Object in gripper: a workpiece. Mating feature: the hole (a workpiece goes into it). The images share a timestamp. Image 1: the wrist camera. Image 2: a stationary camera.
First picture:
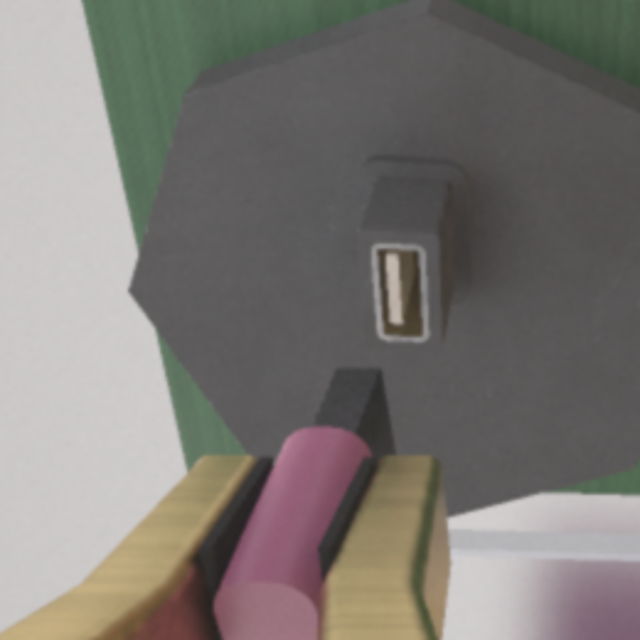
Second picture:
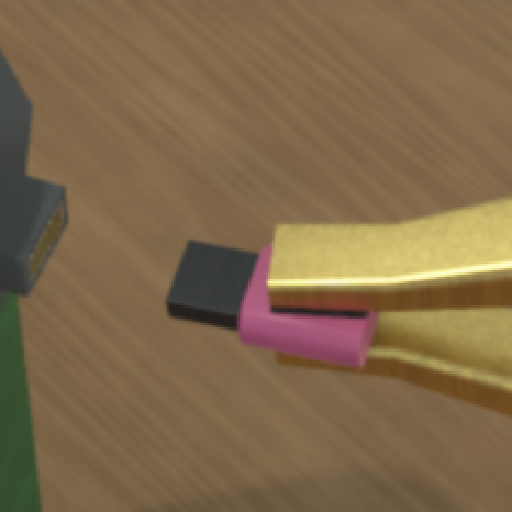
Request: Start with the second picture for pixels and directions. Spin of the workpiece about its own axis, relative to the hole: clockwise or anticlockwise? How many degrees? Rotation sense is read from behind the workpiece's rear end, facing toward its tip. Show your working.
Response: Across its tip, its midline runs from [166, 309] to [189, 247]
Matched to the hole, that would run from [166, 307] to [190, 249]
So it's rolled about 5° anticlockwise
So: Anticlockwise, 5°
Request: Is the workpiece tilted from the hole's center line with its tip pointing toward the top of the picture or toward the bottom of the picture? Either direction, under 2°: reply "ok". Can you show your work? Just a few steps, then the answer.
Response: Tip at [178, 277]
30 mm back along its center line: [367, 316]
If it were straight, that would be at [364, 330]
The difference has a component of 13.6 px toward the top of the picture
At about 6.69 px/mm, that's 13.6 / 6.69 = 2.0 mm
Its rear end leans asin(2.0 / 30) = 4° that way, so its tip points toward the bottom of the picture
So: Down
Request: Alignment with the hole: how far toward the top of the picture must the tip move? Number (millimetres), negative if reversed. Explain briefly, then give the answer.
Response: Tip at [178, 277], hole at [46, 241]
Gap along the axis ≈ 22.1 mm
Pushed straight in, it lands at [46, 240]
Its miss has a component of 0.7 px toward the top of the picture
Scale that way ≈ 6.42 px/mm
Offset = 0.7 / 6.42 = 0.1 mm
So: -0.1
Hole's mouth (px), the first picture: [400, 293]
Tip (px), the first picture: [368, 415]
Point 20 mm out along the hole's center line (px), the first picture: [372, 402]
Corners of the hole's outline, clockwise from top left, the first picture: [376, 247], [419, 249], [423, 337], [383, 335]
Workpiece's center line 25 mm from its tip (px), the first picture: [299, 600]
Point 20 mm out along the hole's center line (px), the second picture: [165, 274]
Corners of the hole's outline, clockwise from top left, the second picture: [60, 203], [62, 223], [31, 279], [29, 260]
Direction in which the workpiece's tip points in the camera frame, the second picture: [-0.95, -0.16, 0.27]
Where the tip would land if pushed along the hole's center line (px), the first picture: [400, 293]
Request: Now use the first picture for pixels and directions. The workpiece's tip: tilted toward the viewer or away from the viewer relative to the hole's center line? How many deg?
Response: Away, 2°
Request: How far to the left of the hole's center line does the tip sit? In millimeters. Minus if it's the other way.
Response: 0.1
